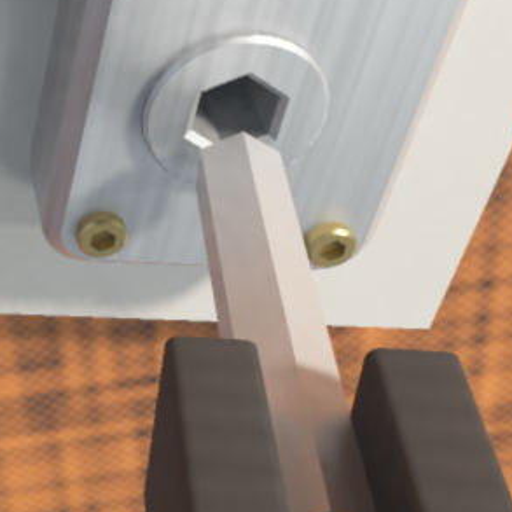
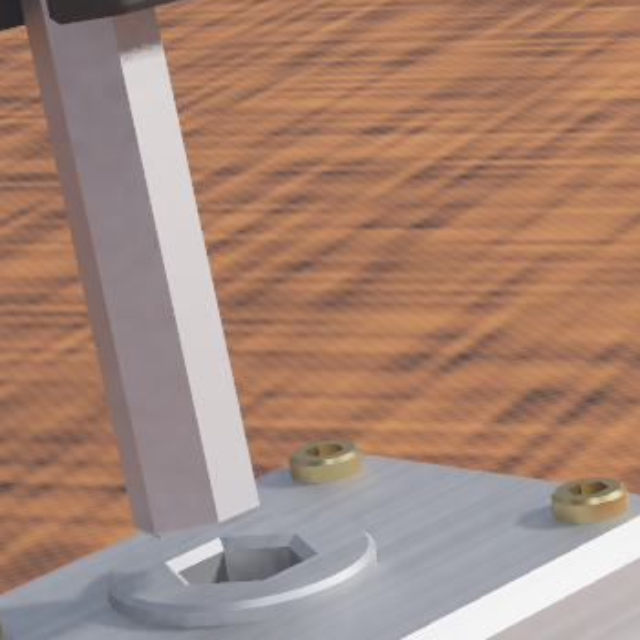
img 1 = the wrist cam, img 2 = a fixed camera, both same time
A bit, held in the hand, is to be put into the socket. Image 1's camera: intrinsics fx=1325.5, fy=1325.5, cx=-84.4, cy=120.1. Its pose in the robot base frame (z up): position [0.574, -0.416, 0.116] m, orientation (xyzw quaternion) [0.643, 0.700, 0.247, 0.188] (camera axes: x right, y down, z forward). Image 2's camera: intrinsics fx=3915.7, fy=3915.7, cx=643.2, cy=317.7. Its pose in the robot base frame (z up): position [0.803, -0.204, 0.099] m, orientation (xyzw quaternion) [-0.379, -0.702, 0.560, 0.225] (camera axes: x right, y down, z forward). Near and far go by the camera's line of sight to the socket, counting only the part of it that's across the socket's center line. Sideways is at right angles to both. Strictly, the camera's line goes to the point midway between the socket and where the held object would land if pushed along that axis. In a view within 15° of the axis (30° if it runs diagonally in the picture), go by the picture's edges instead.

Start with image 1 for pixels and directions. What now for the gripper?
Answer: Swing the bit's tail end 6° right and 7° farther from the camera, pivoting on its tip. Roll it 6° clockwise, as seen from its tail end. Shift the bit 1.7 mm right and 2.5 mm closer to the camera. Then push it straight in.
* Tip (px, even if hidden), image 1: [236, 166]
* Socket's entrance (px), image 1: [236, 117]
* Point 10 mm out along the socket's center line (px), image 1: [266, 186]
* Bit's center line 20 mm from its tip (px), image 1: [267, 311]
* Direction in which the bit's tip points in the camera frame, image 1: [0.08, -0.53, 0.84]
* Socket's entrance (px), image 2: [241, 558]
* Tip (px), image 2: [198, 524]
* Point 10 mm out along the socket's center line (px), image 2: [219, 407]
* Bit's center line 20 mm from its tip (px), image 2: [131, 210]
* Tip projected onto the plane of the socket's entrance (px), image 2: [206, 574]
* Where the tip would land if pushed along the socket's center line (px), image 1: [227, 144]
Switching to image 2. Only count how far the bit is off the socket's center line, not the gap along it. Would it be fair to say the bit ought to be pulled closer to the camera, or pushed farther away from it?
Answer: pushed
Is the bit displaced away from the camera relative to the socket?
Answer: No
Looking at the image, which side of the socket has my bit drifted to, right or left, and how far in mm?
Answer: Left, 2.3 mm
